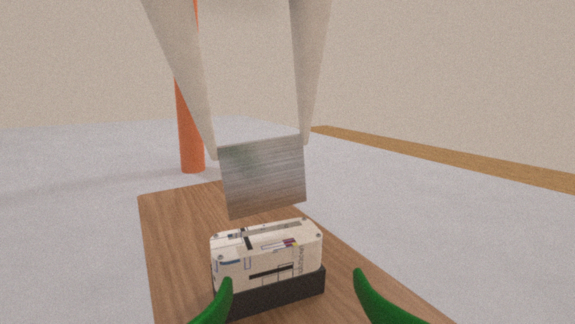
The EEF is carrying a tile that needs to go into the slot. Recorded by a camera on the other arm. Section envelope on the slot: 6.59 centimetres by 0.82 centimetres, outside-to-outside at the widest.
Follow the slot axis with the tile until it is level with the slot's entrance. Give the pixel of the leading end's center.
(269, 235)

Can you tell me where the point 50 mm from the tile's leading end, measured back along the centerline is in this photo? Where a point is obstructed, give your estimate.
(262, 149)

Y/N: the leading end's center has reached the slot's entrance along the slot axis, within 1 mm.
no

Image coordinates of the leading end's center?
(268, 208)

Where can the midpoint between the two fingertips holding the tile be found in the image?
(262, 152)

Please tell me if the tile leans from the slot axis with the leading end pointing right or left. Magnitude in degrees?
right, 6°

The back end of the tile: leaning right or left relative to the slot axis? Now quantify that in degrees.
left, 6°

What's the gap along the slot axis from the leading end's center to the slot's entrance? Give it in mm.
24.5 mm

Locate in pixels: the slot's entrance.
(266, 229)

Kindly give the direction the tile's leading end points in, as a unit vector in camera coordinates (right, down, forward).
[0.08, 0.95, 0.30]

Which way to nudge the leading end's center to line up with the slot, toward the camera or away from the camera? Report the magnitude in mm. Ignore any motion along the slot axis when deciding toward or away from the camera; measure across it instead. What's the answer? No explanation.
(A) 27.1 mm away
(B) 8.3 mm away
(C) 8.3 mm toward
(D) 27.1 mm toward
B

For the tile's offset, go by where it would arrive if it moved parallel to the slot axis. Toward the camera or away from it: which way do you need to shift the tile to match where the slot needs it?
Away

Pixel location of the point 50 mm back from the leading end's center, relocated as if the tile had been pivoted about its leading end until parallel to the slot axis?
(268, 148)
